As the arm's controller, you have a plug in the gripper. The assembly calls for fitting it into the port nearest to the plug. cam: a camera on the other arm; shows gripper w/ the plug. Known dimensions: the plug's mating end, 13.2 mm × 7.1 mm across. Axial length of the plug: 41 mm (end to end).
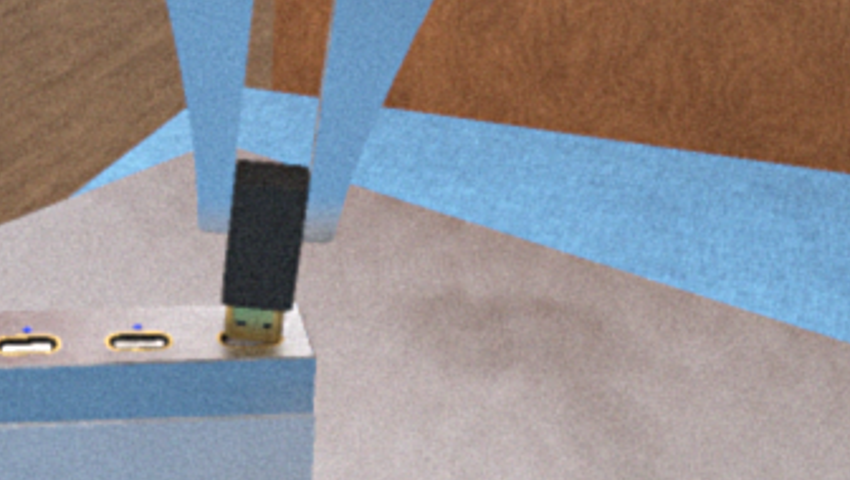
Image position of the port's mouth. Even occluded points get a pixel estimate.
(250, 337)
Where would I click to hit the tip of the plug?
(252, 332)
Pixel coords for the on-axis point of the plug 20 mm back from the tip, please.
(261, 257)
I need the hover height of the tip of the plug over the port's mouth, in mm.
0.9 mm
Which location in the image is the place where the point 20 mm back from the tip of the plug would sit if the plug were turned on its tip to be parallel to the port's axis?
(255, 251)
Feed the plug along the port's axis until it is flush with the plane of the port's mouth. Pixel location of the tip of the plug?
(252, 336)
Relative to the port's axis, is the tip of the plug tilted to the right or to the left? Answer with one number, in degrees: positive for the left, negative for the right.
+4
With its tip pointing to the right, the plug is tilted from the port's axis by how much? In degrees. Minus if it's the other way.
-4
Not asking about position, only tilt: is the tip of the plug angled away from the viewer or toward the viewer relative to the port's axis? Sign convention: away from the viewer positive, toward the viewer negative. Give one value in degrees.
+7
